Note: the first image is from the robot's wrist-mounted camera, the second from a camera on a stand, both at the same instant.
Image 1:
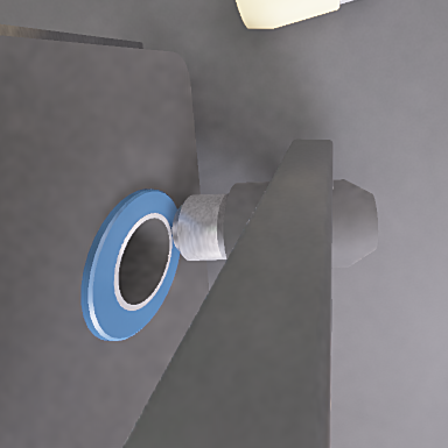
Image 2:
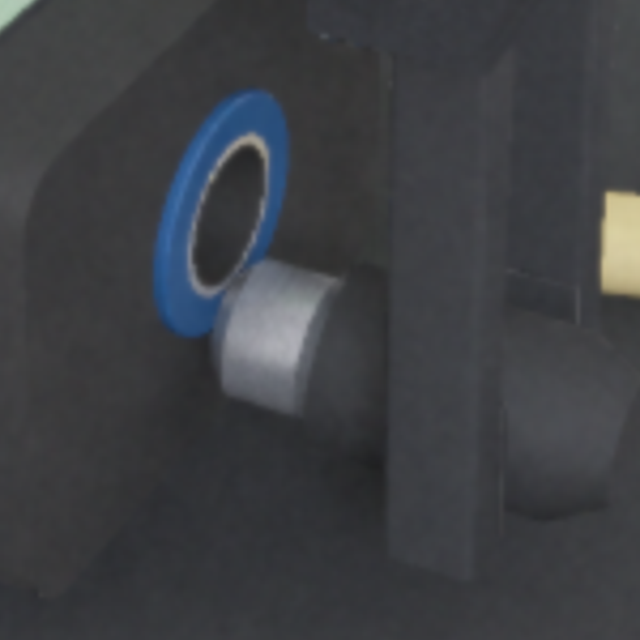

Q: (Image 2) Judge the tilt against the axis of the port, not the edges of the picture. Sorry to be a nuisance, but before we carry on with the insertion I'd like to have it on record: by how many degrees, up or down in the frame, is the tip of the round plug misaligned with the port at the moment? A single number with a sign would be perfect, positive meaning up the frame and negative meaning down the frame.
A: -2°

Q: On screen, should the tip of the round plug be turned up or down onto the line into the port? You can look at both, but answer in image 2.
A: up

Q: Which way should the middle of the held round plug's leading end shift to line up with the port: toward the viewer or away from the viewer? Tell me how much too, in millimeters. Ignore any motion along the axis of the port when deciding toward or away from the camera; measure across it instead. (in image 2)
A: toward, 9 mm

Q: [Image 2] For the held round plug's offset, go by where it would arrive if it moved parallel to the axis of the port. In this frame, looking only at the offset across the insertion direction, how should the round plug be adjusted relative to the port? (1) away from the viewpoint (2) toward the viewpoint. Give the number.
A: 2

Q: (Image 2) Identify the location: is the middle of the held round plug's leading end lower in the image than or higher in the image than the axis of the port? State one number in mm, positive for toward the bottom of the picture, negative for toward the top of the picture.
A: 11

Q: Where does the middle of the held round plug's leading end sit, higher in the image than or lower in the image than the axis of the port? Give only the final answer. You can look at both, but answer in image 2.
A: lower

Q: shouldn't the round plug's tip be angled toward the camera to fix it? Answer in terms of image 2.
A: no

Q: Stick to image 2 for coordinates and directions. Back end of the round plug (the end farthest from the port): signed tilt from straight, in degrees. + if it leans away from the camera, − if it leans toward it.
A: 5°
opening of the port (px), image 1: (147, 259)
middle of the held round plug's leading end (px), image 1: (183, 227)
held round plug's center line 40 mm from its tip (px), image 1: (338, 222)
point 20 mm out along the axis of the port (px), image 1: (242, 265)
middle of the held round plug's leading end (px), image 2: (230, 320)
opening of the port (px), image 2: (229, 215)
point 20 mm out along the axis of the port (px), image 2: (384, 267)
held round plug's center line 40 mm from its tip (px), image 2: (553, 421)
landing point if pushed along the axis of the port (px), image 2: (225, 319)
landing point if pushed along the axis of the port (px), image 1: (181, 227)

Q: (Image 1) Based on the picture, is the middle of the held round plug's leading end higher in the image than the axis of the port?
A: yes

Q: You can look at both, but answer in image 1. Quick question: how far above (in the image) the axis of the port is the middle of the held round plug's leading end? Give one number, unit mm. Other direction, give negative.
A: 8
